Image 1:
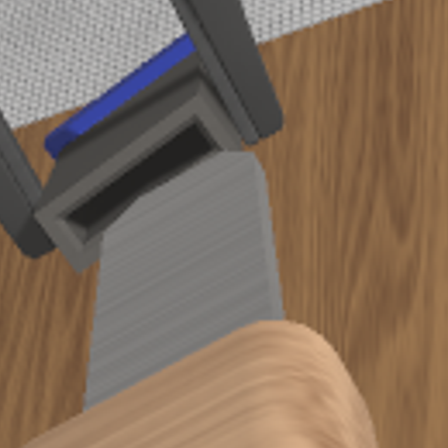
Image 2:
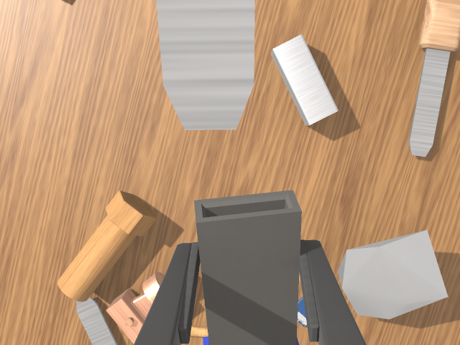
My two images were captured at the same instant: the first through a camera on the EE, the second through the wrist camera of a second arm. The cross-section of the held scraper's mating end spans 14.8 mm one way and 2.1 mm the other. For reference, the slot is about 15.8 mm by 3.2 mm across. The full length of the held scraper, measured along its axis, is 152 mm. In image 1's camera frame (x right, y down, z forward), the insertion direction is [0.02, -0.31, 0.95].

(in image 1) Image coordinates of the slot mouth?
(137, 185)
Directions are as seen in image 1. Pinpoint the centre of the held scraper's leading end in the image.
(183, 179)
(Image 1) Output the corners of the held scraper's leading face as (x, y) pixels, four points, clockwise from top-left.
(137, 198), (224, 150), (229, 160), (143, 208)
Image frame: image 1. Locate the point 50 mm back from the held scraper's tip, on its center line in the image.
(184, 365)
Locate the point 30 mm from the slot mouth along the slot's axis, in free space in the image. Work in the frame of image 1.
(126, 245)
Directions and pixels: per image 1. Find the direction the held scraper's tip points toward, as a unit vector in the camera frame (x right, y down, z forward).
[0.01, -0.39, 0.92]
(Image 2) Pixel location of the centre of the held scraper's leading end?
(210, 128)
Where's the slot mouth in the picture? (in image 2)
(246, 205)
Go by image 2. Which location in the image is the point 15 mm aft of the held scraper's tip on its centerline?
(207, 40)
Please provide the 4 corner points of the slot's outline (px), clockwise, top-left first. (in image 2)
(204, 205), (285, 196), (288, 206), (206, 215)
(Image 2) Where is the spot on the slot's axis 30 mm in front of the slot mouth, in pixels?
(241, 52)
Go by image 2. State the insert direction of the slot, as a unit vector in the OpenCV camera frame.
[0.04, 0.85, 0.53]
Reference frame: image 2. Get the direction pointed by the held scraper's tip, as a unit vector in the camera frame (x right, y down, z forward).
[0.01, 0.89, 0.46]
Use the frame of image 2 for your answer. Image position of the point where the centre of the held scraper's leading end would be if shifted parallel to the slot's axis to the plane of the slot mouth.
(216, 208)
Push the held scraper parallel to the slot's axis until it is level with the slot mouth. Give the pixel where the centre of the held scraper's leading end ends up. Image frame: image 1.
(185, 150)
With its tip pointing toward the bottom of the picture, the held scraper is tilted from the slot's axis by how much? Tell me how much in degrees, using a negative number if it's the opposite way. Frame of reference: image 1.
-5.1
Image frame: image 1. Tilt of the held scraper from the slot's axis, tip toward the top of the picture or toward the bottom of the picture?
up
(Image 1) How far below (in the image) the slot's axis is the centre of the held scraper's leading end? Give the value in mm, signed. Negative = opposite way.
-3.4
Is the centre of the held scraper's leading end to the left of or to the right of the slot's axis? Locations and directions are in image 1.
right
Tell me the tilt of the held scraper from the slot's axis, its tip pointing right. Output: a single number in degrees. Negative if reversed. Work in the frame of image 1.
-0.7
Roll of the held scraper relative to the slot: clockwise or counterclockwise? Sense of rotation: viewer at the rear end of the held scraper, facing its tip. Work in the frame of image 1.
clockwise
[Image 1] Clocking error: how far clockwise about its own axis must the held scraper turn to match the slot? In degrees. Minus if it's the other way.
-6.7
